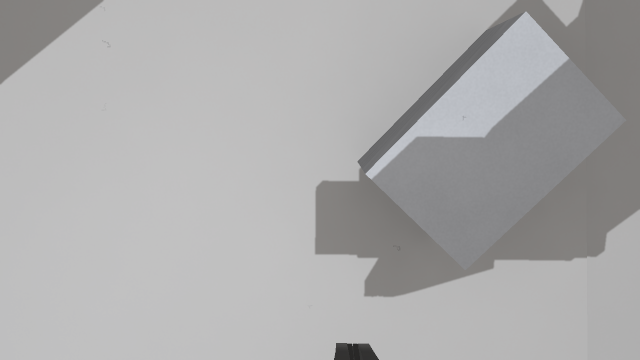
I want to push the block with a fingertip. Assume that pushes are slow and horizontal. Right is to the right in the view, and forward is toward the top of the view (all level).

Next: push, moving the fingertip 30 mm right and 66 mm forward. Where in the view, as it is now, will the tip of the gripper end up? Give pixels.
(462, 135)

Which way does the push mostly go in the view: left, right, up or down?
up

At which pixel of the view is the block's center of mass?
(476, 143)

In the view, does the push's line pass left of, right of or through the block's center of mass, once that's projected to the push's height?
Left of it

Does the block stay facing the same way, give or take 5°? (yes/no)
no
